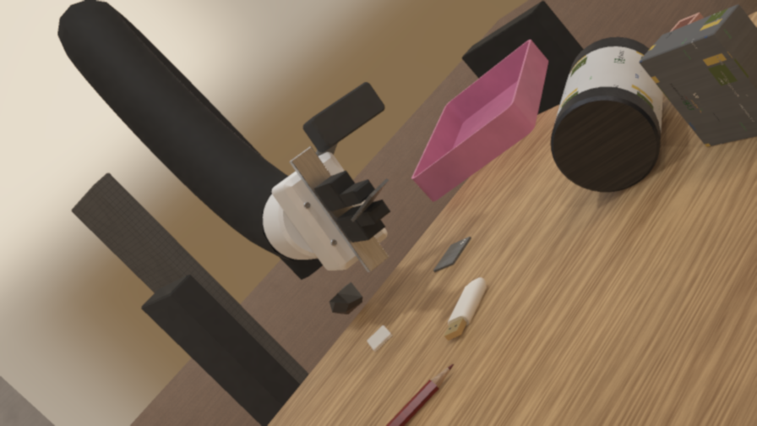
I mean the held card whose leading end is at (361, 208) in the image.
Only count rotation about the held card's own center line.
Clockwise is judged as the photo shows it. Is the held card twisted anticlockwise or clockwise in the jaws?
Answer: anticlockwise

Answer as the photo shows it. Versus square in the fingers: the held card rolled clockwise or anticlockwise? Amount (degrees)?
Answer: anticlockwise, 19 degrees

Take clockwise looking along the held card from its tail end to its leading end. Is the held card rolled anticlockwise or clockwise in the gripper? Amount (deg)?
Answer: clockwise, 19 degrees

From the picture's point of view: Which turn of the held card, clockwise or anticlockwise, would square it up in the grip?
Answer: clockwise

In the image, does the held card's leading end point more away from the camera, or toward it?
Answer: toward
